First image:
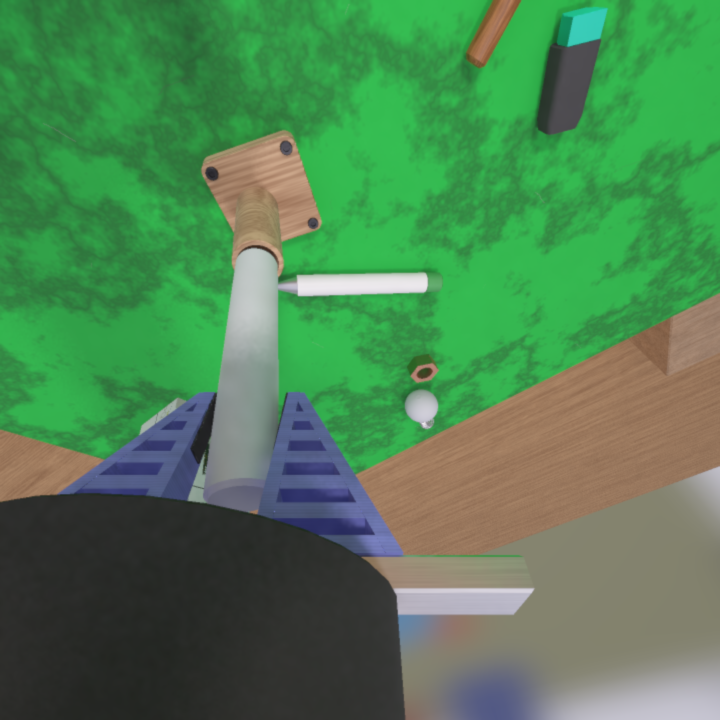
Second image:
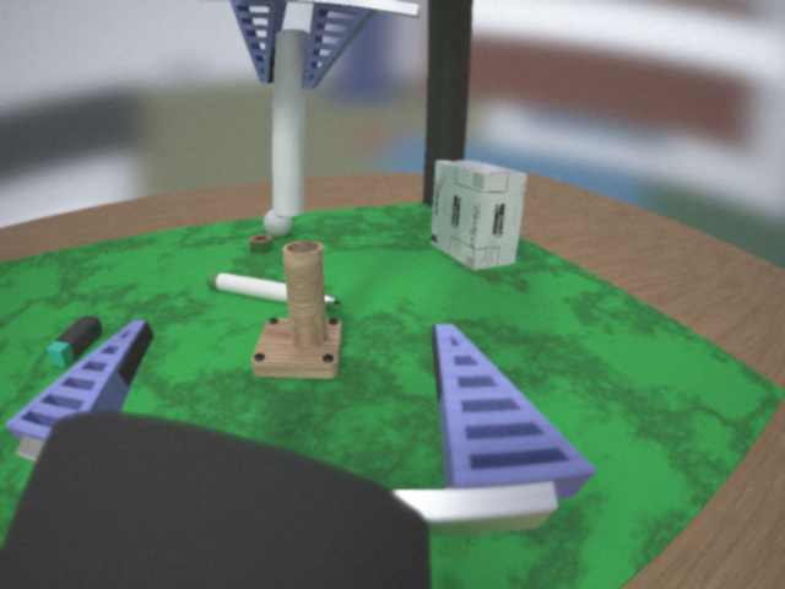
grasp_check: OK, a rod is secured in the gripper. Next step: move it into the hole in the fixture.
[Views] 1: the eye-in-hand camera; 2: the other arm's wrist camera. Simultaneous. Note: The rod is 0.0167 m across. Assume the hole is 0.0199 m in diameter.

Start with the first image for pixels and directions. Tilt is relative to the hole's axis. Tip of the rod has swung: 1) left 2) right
2
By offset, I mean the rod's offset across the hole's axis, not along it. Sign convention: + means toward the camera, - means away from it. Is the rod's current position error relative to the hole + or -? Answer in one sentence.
The error is +.
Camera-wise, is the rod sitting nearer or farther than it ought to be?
nearer
